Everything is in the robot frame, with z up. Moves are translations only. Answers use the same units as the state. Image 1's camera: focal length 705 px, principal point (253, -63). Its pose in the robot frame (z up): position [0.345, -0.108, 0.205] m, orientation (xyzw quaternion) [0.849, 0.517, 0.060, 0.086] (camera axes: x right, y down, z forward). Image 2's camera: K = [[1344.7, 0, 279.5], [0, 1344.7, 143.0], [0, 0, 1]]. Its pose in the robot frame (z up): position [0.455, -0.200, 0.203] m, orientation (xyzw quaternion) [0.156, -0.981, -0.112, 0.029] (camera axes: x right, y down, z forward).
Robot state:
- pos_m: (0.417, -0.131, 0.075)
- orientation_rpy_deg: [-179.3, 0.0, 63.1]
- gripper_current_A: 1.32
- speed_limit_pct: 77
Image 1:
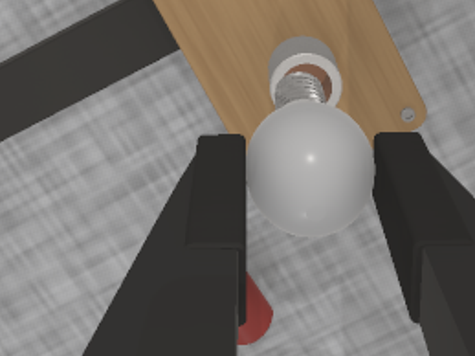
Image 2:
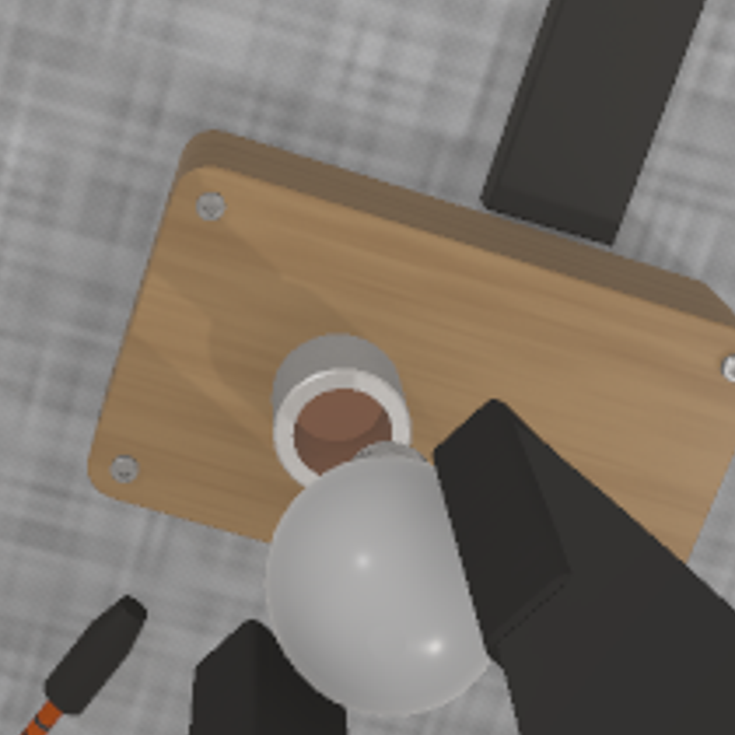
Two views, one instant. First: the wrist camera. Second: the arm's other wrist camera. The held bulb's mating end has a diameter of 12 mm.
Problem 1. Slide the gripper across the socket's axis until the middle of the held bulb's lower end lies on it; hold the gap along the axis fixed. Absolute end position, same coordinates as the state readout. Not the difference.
(0.422, -0.130, 0.075)
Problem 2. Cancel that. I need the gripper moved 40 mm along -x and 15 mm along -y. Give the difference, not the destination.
(-0.040, -0.015, 0.000)
